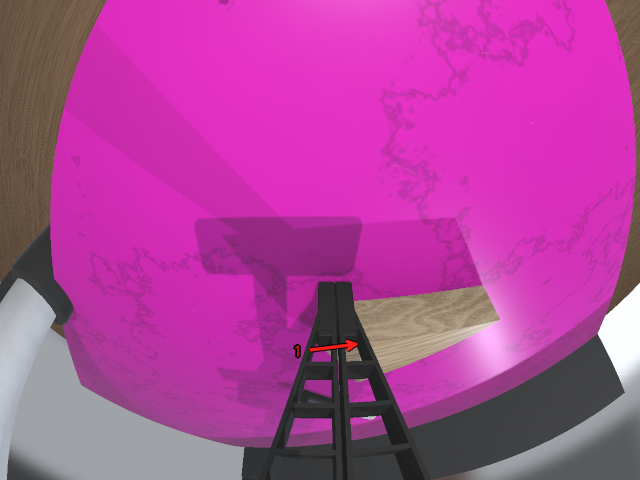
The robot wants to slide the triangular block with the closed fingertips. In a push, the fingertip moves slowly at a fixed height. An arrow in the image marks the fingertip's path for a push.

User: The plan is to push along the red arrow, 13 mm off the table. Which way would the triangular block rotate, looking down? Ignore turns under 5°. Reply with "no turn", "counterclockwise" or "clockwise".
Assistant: no turn
